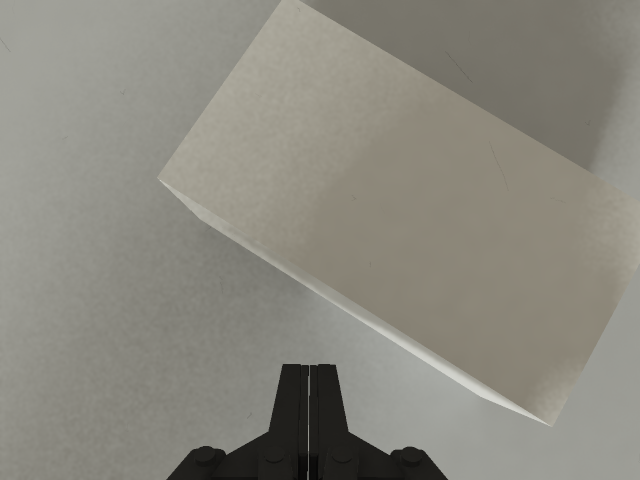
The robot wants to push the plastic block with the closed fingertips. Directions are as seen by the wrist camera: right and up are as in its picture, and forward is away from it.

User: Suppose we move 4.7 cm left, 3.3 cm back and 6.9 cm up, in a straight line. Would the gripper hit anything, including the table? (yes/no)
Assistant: no

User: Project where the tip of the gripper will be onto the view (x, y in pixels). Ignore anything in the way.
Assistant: (96, 115)
